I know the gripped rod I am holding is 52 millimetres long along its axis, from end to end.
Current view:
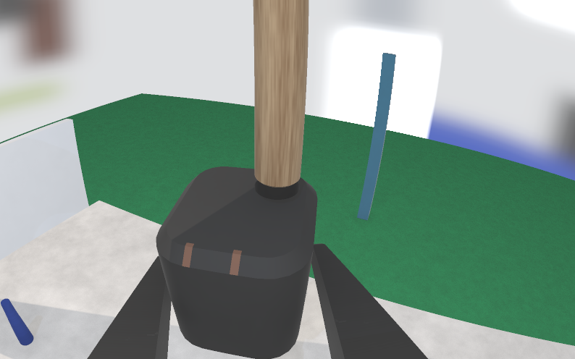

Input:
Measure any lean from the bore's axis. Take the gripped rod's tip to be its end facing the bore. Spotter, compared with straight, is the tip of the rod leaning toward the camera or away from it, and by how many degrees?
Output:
Toward the camera, 2°
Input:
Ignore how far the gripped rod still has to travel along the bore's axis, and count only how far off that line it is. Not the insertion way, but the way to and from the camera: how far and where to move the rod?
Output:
3.5 mm farther from the camera
